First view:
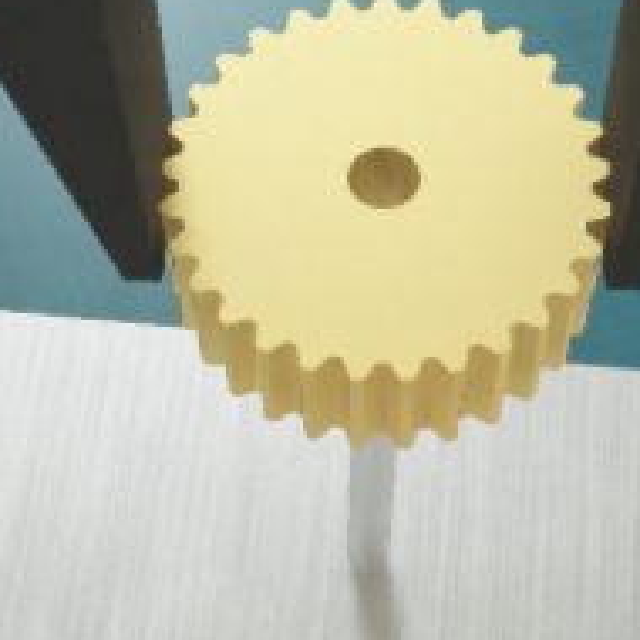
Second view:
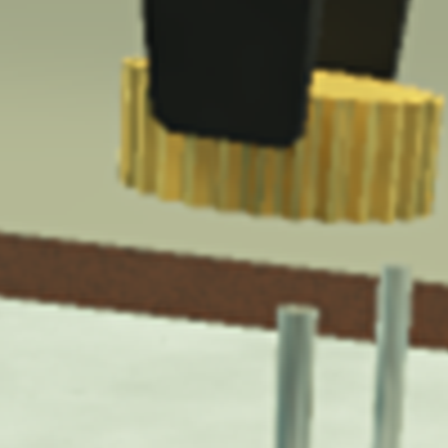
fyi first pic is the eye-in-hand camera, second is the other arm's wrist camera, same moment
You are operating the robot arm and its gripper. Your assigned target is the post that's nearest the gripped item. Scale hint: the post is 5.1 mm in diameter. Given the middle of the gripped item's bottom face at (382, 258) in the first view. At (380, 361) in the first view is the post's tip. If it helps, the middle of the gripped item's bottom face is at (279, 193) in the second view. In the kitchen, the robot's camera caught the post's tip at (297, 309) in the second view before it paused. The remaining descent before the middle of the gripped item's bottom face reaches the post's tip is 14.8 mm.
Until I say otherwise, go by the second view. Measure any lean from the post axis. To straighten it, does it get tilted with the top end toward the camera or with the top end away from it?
Top away
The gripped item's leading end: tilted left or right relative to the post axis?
left
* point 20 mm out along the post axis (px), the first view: (387, 255)
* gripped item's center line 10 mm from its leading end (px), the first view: (383, 203)
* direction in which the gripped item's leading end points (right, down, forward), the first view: [0.05, 0.46, 0.89]
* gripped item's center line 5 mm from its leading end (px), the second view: (281, 154)
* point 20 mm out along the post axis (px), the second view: (303, 154)
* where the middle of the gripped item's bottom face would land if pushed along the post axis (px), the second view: (275, 307)
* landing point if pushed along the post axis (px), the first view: (377, 336)
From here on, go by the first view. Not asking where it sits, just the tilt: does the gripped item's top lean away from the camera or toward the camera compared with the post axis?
toward
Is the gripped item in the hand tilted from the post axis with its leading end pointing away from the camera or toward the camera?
away
